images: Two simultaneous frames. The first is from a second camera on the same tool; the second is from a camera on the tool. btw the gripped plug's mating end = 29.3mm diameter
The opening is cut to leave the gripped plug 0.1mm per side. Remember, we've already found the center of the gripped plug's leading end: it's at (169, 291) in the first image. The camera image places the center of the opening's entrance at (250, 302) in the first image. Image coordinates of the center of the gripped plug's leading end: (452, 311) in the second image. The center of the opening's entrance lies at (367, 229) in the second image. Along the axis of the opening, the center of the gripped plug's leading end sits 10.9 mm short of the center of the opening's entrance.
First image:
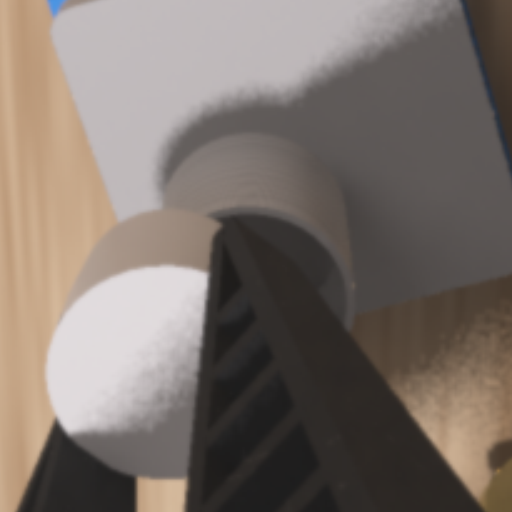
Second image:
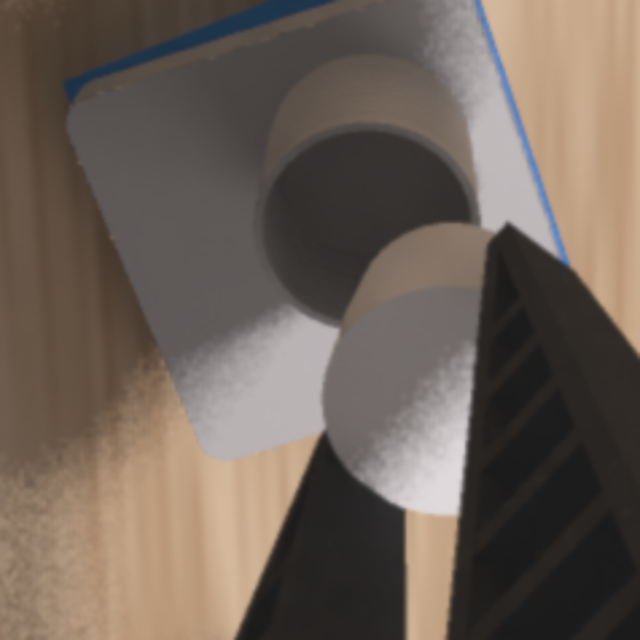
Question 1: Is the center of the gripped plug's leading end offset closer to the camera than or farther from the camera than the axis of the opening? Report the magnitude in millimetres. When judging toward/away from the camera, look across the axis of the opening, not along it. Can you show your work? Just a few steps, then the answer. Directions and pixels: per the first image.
The first image: leading end at (169, 291), opening at (250, 302)
The second image: leading end at (452, 311), opening at (367, 229)
Let g be the gap along the axis, d the offset away from the first image's camera, and s the offset to the right in the first image
s ≈ -12.1 mm
In the first image it looks -1.0 mm out along the axis: 0.48 g + 0.88 d + 0.05 s = -1.0
In the second image it looks 10.6 mm out along the axis: 0.42 g - 0.91 d - 0.02 s = 10.6
Solving: g = 10.9 mm, d = -6.4 mm
Answer: 6.4 mm closer
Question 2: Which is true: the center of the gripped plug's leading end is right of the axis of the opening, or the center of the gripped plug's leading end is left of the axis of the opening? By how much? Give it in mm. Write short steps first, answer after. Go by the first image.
Leading end at (169, 291), opening at (250, 302)
Gap along the axis ≈ 10.9 mm
Pushed straight in, it lands at (174, 257)
Its miss has a component of 79.3 px left
Scale that way ≈ 6.55 px/mm
Offset = 79.3 / 6.55 = 12.1 mm
Answer: 12.1 mm left
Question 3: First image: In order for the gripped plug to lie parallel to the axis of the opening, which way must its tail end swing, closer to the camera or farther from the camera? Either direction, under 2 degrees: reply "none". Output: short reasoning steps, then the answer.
If it were straight, the gripped plug would be seen about 28° from end-on
It's seen about 28° from end-on
Its tail end leans 28 - 28 = 0°
Answer: none
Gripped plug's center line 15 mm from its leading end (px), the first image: (167, 344)
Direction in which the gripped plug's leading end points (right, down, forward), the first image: [0.02, -0.26, 0.97]
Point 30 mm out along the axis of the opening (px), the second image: (363, 335)
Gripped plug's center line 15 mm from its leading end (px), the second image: (451, 369)
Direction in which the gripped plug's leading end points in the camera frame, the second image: [0.02, -0.26, 0.97]
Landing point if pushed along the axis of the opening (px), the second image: (450, 274)
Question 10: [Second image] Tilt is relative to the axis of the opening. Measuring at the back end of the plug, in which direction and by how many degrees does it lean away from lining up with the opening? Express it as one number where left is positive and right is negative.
+3°
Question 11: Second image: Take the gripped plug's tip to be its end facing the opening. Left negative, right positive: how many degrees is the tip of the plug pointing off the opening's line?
3°
